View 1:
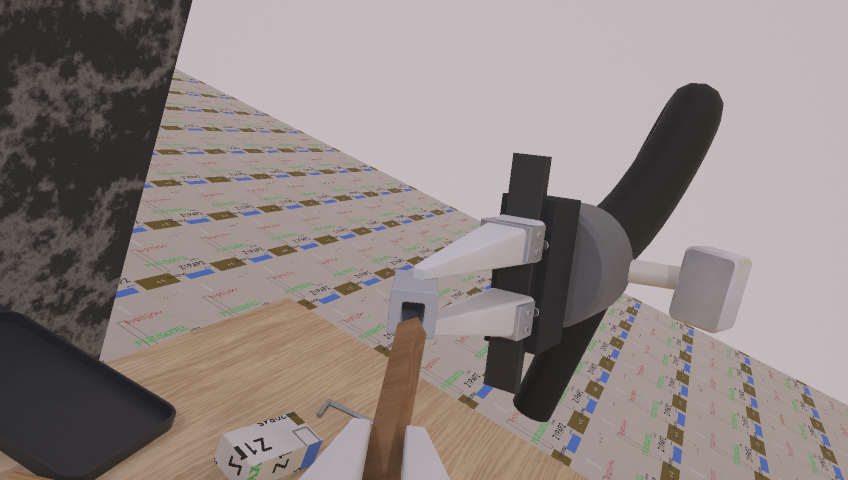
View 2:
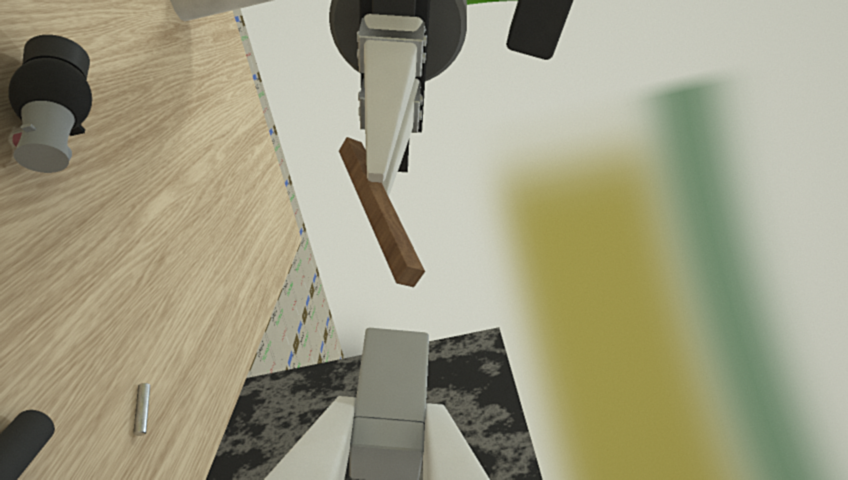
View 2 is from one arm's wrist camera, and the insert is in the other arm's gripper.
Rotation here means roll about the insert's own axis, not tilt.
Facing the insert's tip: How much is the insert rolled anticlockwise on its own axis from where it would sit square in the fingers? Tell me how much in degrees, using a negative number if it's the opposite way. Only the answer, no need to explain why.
-31
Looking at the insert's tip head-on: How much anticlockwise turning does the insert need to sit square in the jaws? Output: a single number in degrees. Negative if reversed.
31
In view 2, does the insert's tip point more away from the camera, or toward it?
toward
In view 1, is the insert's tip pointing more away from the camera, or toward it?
away
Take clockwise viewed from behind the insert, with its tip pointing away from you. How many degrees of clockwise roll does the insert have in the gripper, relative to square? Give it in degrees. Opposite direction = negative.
-31
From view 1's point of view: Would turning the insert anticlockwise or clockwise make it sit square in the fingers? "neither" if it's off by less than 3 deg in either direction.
clockwise
